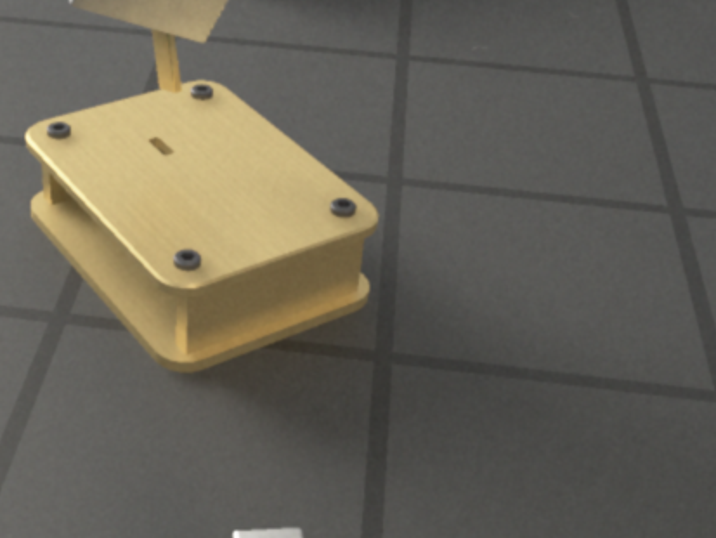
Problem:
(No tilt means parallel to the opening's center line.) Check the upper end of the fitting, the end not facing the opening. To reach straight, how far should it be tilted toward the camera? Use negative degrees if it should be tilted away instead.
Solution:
14°
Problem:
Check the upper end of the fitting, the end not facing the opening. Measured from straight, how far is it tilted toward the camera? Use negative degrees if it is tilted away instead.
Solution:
-14°
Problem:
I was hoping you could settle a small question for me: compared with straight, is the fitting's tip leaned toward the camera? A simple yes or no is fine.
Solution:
Yes
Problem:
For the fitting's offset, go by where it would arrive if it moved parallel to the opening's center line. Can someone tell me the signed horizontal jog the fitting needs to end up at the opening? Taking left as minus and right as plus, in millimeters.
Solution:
-1.5 mm
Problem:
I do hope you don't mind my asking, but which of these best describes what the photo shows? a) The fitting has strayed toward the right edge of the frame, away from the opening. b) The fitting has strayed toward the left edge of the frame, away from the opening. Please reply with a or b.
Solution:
a
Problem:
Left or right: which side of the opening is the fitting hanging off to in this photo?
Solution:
right
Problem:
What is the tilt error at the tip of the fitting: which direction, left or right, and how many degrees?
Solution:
Right, 8°
